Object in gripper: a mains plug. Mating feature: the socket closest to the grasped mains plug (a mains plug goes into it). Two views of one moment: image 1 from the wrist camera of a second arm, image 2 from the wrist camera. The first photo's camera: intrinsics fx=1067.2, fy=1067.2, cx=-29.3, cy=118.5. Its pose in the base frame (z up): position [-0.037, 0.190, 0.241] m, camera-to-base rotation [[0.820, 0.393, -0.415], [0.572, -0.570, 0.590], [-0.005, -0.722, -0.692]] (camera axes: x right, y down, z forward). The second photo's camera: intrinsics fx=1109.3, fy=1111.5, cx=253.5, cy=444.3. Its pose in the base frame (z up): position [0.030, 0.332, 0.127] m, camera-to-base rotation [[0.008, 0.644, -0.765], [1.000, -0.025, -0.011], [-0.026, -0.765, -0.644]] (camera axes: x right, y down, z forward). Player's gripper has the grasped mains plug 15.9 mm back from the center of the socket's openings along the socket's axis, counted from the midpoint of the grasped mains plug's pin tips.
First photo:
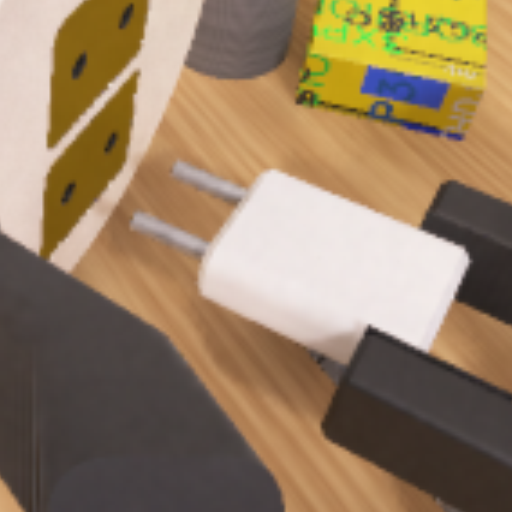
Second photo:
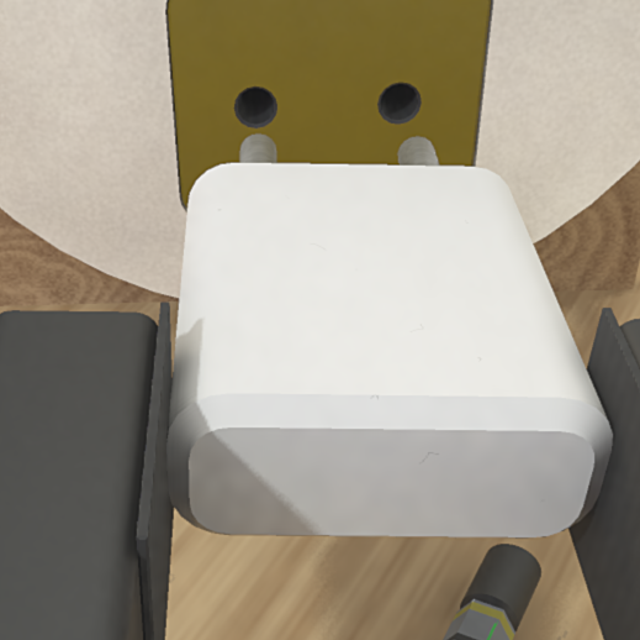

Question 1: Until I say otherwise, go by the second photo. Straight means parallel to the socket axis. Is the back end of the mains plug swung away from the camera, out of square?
No
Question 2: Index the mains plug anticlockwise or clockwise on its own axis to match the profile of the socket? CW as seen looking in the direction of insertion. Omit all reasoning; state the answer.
anticlockwise
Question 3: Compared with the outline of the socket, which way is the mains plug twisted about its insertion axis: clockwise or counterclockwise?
It's twisted clockwise.
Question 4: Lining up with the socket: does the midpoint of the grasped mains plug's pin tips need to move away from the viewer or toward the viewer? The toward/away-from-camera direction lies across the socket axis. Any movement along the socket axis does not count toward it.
away
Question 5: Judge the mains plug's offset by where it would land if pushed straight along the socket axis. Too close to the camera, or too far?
Too close.
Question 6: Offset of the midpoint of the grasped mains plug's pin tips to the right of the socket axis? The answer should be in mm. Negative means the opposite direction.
0
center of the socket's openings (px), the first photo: x=90, y=167
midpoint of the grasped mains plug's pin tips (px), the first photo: x=154, y=193
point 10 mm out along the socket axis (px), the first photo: x=129, y=185
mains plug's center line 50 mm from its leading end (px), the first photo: x=379, y=294
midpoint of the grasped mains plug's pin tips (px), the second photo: x=336, y=150
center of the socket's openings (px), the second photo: x=327, y=105
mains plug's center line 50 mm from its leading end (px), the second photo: x=374, y=392
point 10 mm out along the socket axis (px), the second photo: x=332, y=138
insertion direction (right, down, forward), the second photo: [-0.01, -0.64, 0.77]
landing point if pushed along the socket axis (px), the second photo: x=329, y=97
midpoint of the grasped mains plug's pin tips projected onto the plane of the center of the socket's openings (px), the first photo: x=91, y=163
